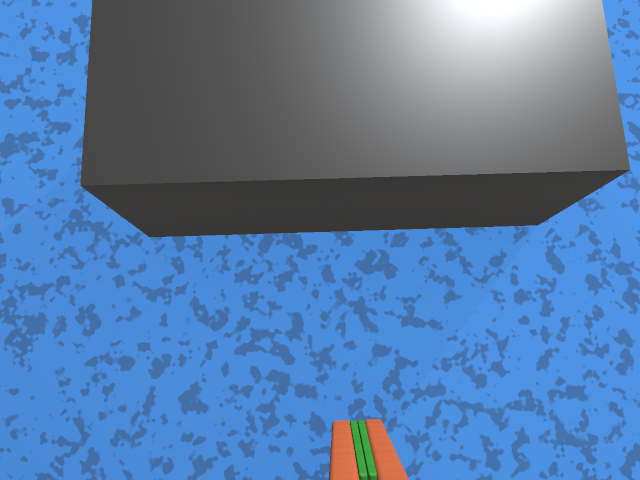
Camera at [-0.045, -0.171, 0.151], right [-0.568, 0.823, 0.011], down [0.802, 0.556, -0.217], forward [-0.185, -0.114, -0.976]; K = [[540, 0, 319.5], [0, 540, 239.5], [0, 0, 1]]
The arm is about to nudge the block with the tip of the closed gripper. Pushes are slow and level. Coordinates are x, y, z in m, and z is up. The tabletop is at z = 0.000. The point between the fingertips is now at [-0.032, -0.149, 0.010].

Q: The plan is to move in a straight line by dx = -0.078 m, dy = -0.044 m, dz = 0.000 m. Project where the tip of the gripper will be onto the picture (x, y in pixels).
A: [381, 119]

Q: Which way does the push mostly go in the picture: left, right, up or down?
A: up

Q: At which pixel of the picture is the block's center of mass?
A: [346, 124]

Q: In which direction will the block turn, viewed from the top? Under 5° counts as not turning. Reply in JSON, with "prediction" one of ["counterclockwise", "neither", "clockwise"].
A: {"prediction": "counterclockwise"}
